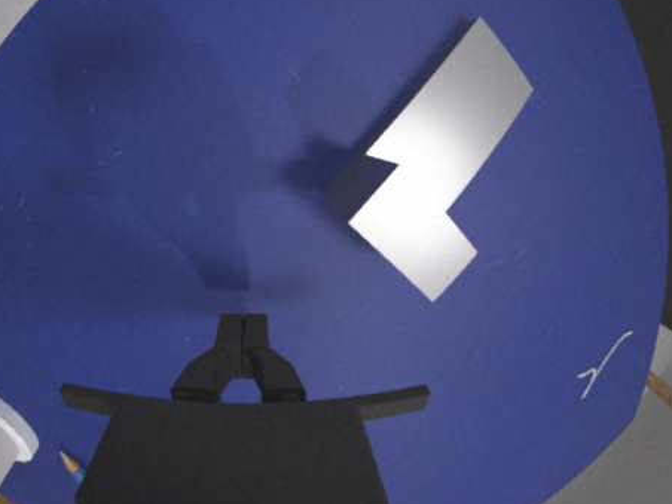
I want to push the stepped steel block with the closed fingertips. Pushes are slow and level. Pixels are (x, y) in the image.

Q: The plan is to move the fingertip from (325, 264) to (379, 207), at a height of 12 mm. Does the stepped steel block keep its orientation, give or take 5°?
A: Yes
